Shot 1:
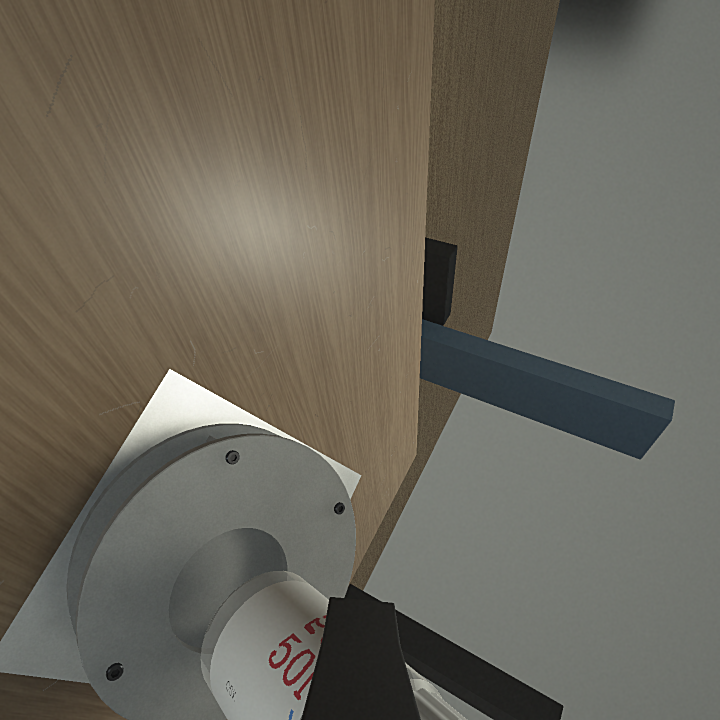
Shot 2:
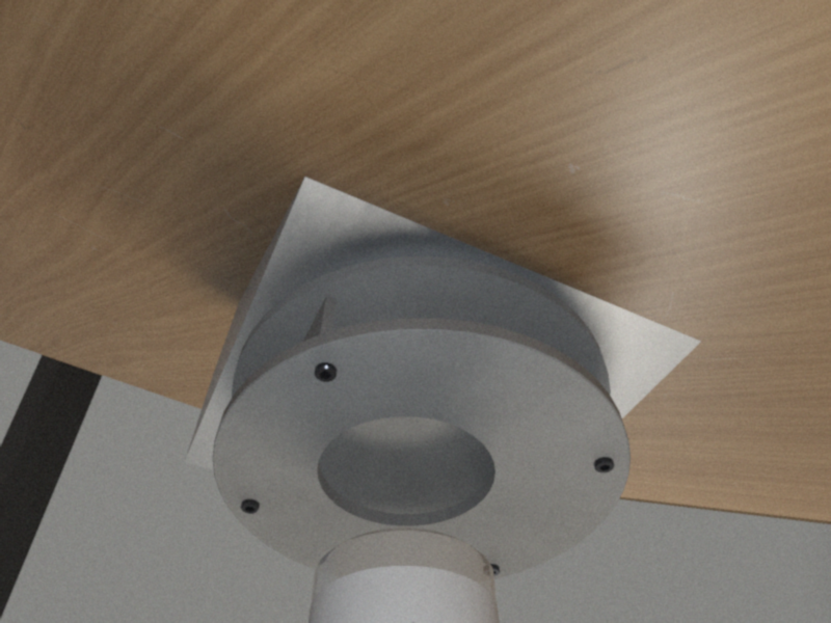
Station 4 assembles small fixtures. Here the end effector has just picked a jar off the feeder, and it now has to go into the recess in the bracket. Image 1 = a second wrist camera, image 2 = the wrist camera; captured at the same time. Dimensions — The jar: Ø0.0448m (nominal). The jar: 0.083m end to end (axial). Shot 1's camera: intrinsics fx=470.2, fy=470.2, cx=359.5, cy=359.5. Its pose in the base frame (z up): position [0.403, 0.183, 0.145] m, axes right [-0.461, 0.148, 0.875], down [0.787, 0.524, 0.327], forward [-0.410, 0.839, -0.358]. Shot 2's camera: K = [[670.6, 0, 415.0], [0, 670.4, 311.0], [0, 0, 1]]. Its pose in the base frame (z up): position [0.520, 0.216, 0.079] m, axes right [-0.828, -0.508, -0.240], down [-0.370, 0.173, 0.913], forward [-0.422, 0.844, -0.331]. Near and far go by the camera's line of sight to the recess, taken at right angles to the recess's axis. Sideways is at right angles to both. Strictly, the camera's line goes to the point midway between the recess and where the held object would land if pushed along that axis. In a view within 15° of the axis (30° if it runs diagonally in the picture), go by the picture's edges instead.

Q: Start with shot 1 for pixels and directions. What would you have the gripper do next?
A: It's lined up and straight, so guide it straight in.
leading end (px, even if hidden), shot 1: (260, 631)
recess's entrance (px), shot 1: (232, 589)
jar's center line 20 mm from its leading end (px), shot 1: (287, 662)
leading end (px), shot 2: (404, 573)
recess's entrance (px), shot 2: (406, 476)
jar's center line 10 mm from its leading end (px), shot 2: (404, 612)
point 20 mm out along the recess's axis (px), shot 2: (405, 537)
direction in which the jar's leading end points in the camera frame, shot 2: [-0.01, -0.63, 0.77]
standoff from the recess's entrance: 31.8 mm
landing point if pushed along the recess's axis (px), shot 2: (405, 470)
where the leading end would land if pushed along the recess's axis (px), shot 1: (226, 591)
